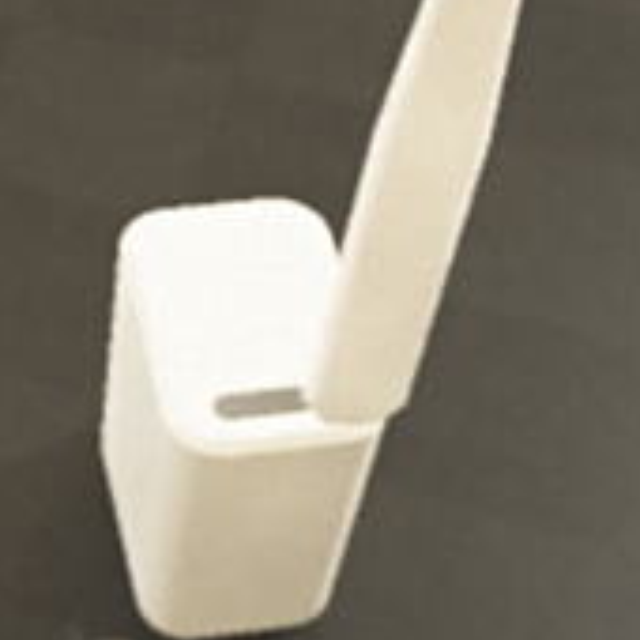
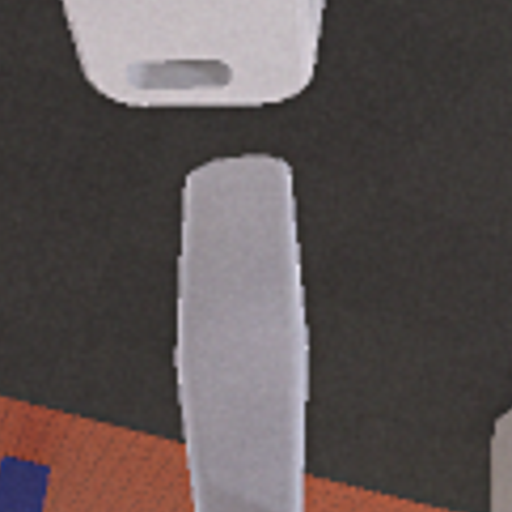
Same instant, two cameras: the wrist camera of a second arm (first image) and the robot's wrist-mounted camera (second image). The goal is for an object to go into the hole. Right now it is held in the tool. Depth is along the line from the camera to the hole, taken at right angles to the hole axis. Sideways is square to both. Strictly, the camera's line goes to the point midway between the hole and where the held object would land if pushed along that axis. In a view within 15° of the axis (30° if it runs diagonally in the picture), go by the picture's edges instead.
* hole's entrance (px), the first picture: (262, 403)
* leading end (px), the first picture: (347, 420)
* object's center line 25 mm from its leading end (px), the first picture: (389, 277)
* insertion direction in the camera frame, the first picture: [0.01, 0.57, 0.82]
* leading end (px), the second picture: (237, 166)
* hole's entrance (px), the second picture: (177, 74)
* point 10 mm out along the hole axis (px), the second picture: (166, 120)
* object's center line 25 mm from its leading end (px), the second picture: (239, 253)
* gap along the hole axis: 8.7 mm
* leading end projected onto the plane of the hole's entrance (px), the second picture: (245, 126)
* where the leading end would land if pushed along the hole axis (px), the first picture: (337, 453)

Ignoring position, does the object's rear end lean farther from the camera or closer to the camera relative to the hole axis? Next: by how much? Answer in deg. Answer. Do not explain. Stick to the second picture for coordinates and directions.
21° closer

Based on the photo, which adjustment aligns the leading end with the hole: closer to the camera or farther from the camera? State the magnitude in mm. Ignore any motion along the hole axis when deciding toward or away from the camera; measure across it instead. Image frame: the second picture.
8.8 mm closer

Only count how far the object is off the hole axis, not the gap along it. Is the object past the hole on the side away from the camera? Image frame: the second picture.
Yes

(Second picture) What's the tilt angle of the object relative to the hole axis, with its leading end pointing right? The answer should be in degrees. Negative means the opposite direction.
-4

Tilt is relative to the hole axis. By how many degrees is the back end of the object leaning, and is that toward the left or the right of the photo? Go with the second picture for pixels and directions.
4°, toward the right.

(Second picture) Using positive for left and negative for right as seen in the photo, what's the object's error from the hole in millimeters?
-12.5 mm

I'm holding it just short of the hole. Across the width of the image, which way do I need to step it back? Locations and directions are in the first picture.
To the left.

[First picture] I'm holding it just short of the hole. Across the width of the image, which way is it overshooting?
To the right.
